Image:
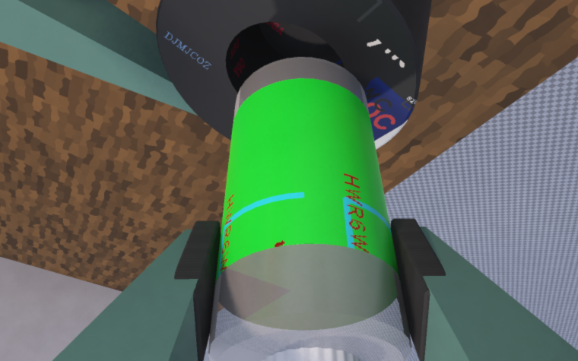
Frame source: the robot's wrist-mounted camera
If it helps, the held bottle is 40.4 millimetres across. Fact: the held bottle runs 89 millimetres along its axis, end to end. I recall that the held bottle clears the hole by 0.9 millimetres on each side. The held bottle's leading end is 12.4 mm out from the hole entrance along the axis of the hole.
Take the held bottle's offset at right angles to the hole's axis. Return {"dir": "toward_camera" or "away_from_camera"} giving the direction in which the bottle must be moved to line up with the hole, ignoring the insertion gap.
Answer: {"dir": "away_from_camera"}
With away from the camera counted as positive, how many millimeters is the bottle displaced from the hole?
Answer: -2.7 mm
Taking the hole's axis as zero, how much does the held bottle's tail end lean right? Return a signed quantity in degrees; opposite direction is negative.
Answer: 15
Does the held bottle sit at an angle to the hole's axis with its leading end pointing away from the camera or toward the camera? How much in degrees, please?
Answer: away, 6°
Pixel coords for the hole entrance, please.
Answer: (285, 77)
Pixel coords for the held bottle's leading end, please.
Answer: (300, 106)
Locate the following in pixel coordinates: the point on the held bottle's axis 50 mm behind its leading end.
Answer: (305, 247)
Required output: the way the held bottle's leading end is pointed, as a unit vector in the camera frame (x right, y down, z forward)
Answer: [-0.01, -0.71, 0.70]
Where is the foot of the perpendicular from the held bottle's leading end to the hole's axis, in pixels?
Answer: (274, 101)
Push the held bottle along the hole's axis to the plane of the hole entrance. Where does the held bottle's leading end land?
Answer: (310, 81)
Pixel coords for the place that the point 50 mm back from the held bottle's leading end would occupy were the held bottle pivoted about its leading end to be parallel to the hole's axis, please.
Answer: (247, 242)
